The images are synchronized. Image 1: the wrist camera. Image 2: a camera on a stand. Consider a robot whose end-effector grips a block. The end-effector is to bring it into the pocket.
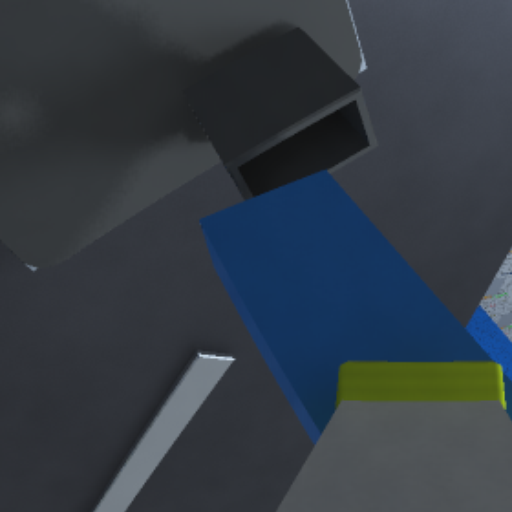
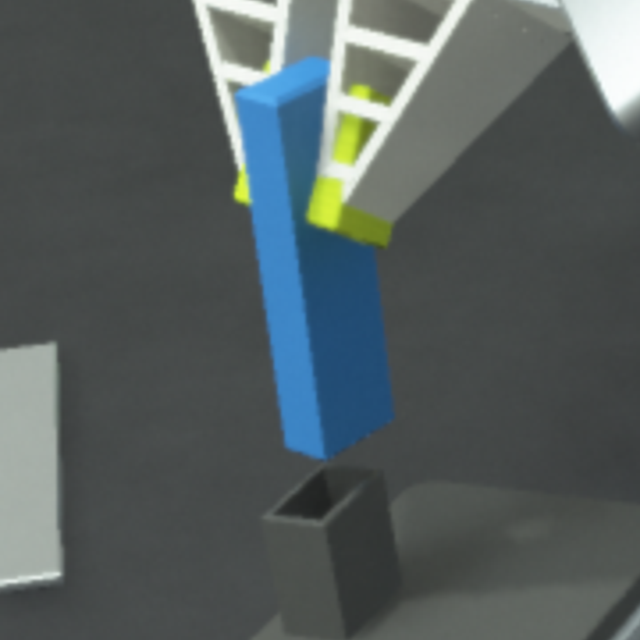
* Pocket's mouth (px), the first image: (306, 155)
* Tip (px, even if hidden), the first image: (266, 214)
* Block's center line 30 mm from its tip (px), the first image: (364, 355)
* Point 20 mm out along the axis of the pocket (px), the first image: (368, 235)
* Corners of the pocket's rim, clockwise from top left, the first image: (237, 167), (355, 99), (370, 145), (260, 210)
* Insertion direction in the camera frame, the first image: [-0.54, -0.63, 0.56]
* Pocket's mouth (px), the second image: (322, 492)
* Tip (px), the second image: (341, 437)
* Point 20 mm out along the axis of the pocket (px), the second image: (303, 391)
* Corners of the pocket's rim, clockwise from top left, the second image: (271, 514), (323, 466), (372, 471), (321, 520)
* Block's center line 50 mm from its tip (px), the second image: (306, 174)
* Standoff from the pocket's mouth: 6.5 mm
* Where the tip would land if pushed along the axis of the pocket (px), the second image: (347, 469)
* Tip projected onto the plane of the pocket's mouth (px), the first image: (250, 189)
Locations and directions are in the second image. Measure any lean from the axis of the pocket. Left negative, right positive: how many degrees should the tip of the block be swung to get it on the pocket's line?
3°
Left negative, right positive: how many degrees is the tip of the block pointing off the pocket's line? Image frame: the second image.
-3°
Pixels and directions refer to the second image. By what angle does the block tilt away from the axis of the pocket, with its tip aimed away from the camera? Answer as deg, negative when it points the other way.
3
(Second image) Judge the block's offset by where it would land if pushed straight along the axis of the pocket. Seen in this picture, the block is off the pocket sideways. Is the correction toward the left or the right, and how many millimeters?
Toward the left, 5.3 mm
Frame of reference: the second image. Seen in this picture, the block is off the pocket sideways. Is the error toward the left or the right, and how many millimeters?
Toward the right, 5.3 mm
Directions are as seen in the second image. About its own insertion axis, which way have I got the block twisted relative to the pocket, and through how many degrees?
Clockwise, through 13 degrees.
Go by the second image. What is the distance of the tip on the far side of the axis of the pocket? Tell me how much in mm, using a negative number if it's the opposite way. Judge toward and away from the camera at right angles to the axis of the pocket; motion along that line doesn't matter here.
8.8
